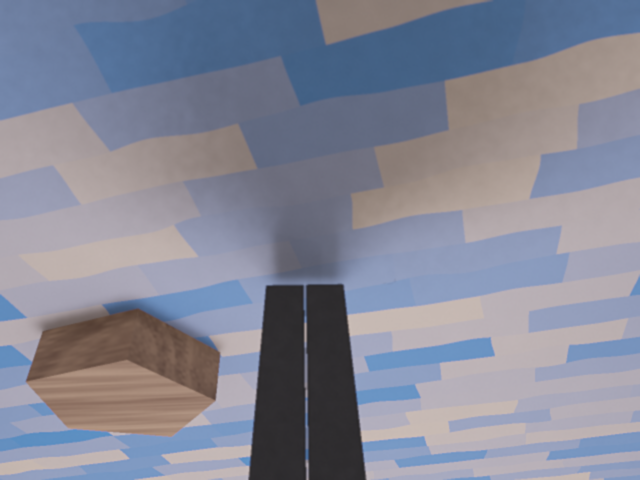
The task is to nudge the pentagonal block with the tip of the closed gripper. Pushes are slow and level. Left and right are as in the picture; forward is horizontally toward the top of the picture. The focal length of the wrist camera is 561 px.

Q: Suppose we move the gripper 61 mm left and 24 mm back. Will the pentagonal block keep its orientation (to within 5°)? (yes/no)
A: no

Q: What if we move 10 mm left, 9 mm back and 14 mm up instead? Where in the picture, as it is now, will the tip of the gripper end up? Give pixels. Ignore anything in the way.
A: (260, 385)

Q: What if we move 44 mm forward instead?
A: (299, 147)
